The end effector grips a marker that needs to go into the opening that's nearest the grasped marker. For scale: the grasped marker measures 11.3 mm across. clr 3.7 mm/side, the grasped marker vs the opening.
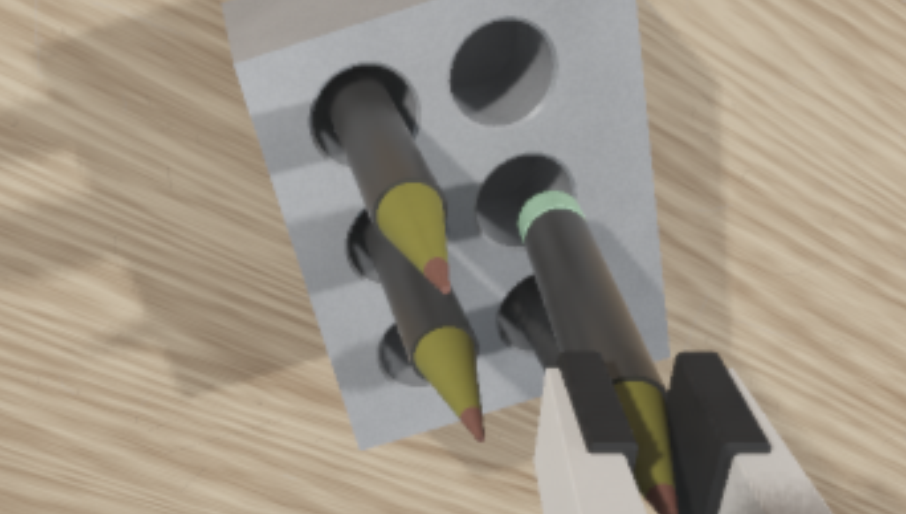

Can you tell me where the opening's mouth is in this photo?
[525, 203]

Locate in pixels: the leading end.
[549, 218]

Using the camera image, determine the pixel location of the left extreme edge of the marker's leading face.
[523, 218]

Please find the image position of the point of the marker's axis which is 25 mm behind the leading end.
[573, 279]

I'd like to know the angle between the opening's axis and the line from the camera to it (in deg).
29 degrees

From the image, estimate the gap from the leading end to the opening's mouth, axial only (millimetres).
11 mm

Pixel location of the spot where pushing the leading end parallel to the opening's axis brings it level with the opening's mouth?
[531, 195]

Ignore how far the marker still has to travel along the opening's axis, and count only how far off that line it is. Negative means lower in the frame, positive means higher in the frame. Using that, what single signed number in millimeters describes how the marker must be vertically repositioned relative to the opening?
-2 mm

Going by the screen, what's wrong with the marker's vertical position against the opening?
It's high

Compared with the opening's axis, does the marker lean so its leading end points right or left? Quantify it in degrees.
Right, 8 degrees

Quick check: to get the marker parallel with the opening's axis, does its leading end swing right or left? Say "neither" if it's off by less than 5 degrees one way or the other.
Left

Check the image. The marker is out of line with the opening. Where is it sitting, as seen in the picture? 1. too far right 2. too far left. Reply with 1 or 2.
1

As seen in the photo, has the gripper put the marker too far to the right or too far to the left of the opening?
It has put it too far to the right.

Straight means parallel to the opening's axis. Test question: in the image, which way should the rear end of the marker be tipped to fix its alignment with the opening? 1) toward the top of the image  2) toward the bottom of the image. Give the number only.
2

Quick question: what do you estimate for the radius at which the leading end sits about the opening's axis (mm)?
2 mm
